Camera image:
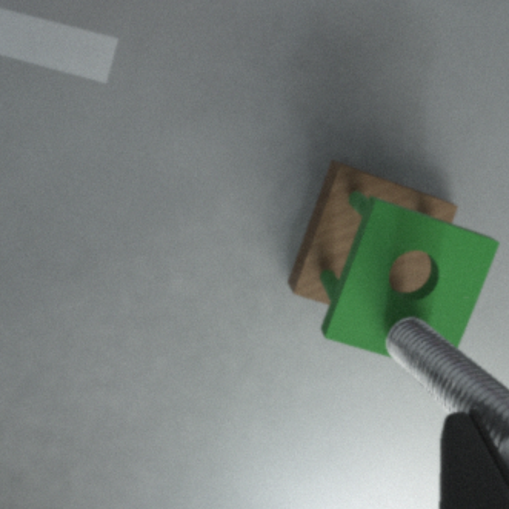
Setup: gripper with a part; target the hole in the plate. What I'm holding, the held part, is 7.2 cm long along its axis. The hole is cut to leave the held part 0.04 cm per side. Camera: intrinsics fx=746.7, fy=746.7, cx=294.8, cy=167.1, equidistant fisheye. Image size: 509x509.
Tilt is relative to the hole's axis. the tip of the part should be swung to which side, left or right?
right
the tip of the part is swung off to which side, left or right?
left
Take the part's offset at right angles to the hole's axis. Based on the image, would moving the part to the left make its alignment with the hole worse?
Yes
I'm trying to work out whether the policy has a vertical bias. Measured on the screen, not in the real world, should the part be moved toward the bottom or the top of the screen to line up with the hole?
Top
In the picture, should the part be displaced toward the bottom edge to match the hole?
No
